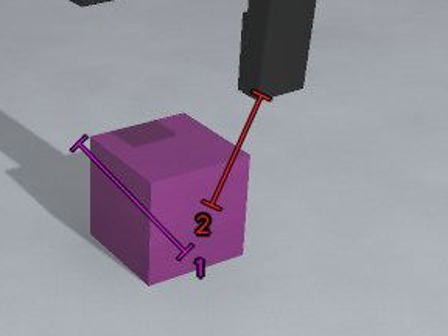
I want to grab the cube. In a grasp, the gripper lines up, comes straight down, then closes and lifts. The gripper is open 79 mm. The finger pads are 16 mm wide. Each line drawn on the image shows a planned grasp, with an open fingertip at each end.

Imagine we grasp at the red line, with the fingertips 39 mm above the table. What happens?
The fingers miss it, and close on air.
